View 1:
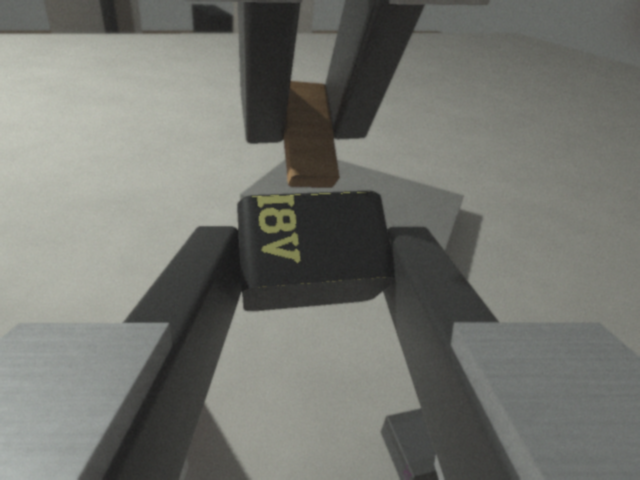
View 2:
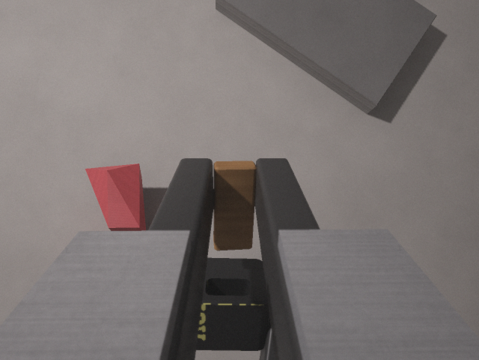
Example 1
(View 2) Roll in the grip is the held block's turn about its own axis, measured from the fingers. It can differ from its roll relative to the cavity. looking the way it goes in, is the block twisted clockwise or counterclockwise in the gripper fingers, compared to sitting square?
counterclockwise
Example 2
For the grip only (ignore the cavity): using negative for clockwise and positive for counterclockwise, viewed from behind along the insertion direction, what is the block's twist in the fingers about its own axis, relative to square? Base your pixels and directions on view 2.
7°
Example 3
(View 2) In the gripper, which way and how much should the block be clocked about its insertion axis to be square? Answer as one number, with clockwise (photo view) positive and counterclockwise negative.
7°
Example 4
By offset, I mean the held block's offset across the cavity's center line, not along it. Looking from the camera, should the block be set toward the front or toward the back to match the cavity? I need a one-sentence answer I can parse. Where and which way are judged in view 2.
It should be set toward the front.
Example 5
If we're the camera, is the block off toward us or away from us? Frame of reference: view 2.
away from us
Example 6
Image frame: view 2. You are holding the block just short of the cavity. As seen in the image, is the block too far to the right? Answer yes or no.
Yes
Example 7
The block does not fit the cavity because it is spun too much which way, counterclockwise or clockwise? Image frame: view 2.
counterclockwise
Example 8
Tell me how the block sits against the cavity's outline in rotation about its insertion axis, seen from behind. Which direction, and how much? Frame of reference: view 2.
Counterclockwise, 7 degrees
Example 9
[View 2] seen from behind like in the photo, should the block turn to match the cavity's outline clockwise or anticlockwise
clockwise
